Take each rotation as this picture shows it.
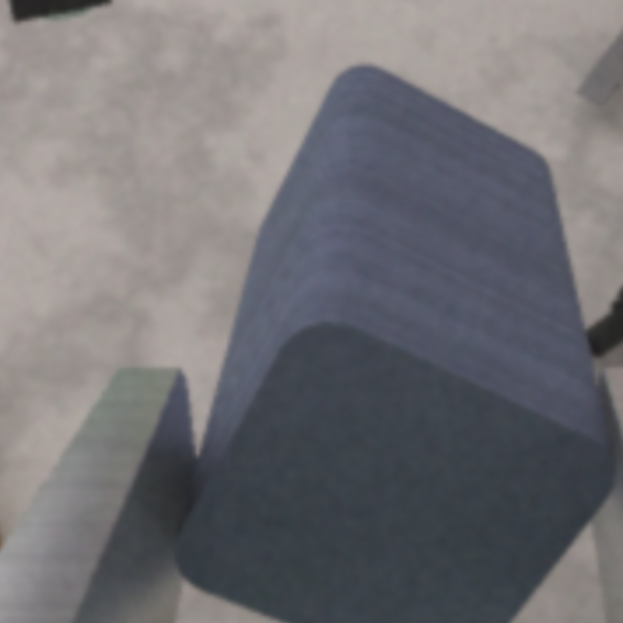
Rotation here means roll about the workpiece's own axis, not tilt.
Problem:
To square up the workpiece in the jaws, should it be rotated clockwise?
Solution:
No

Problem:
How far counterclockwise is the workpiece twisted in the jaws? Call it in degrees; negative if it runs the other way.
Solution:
-29
